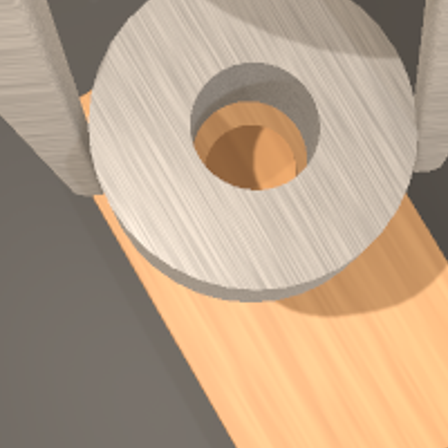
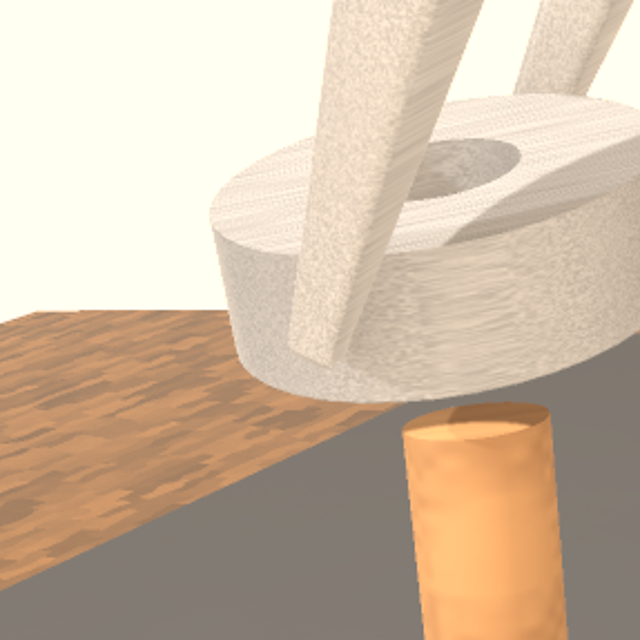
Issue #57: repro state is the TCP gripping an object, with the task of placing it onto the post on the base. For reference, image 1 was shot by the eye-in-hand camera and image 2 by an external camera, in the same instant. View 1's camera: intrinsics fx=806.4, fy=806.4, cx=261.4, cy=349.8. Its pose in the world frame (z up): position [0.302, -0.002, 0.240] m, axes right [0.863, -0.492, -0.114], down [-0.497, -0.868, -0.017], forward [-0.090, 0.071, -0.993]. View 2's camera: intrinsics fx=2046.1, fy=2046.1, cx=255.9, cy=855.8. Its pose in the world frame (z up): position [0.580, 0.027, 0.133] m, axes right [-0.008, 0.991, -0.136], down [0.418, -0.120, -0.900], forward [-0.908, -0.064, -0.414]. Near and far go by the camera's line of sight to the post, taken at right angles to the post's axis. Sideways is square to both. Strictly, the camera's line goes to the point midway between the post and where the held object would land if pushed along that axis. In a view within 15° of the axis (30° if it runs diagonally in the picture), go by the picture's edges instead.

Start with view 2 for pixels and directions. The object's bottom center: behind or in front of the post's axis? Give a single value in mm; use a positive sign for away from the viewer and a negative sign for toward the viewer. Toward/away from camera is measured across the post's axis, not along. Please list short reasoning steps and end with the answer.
View 2: bottom at (451, 309), post at (475, 420)
View 1: bottom at (249, 157), post at (249, 170)
Let g be the gap along the axis, d the offset away from view 2's camera, and s the offset to the right in view 2
s ≈ -1.9 mm
In view 2 it looks 14.6 mm out along the axis: 0.97 g + 0.23 d = 14.6
In view 1 it looks 1.2 mm across the axis (right is positive): -1.0 d + 0.04 s = 1.2
Solving: g = 15.4 mm, d = -1.3 mm
Final answer: -1.3
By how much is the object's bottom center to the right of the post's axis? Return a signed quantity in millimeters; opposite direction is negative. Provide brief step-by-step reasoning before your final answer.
Bottom at (451, 309), post at (475, 420)
Gap along the axis ≈ 15.4 mm
Pushed straight on, it lands at (462, 424)
Its miss has a component of 14.1 px to the left
Scale that way ≈ 7.45 px/mm
Offset = 14.1 / 7.45 = 1.9 mm
Final answer: -1.9
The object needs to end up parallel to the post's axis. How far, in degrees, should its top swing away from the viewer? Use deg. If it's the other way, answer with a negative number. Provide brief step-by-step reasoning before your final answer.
If it were straight, the object would be seen about 80° from end-on
It's seen about 69° from end-on
Its top leans 80 - 69 = 11° toward the viewer, so its bottom points away from the viewer
Final answer: 11
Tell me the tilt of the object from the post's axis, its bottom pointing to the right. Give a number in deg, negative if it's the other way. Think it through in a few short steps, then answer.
Bottom at (451, 309)
10 mm back along its center line: (440, 235)
If it were straight, that would be at (443, 231)
The difference has a component of 3.2 px to the left
At about 7.78 px/mm, that's 3.2 / 7.78 = 0.4 mm
Its top leans asin(0.4 / 10) = 2° that way, so its bottom points to the right
Final answer: 2
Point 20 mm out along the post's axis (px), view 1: (236, 146)
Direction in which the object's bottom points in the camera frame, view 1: [-0.07, 0.06, 1.00]
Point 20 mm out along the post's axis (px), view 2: (462, 270)
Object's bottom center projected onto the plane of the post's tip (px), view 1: (258, 175)
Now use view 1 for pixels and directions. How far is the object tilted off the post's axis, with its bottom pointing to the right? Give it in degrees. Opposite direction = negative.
-10
